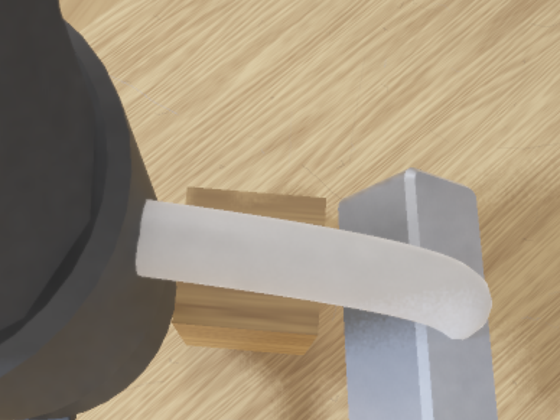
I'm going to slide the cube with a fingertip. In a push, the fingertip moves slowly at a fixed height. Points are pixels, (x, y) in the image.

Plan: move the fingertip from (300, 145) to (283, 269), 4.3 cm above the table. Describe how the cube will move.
It slides, and turns clockwise by about 30° (seen from above).
